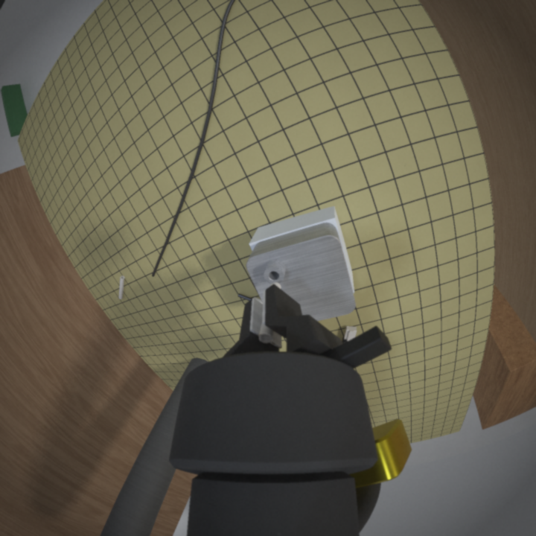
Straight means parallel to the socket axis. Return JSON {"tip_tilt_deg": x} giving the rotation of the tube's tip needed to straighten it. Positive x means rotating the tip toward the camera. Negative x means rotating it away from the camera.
{"tip_tilt_deg": 2}

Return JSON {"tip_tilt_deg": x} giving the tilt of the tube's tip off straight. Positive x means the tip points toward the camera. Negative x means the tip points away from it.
{"tip_tilt_deg": -2}

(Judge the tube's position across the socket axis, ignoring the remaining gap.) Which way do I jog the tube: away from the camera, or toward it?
toward

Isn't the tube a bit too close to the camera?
No

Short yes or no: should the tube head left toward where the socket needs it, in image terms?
Yes

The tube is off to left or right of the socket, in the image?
Right
